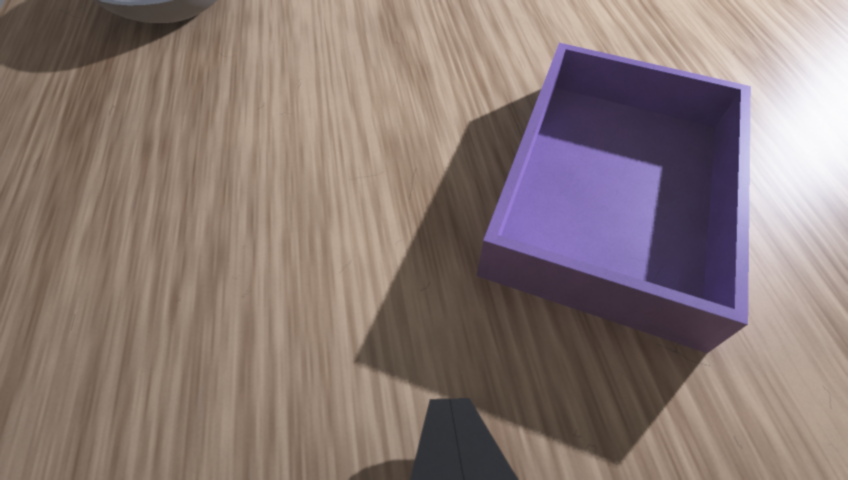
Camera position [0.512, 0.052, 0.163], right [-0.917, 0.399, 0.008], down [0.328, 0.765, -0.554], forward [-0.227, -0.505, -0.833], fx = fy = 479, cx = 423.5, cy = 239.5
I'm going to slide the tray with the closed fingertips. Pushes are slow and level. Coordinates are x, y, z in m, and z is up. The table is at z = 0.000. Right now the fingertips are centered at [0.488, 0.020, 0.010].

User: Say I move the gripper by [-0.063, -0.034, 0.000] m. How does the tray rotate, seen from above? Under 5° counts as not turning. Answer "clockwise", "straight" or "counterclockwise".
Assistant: straight
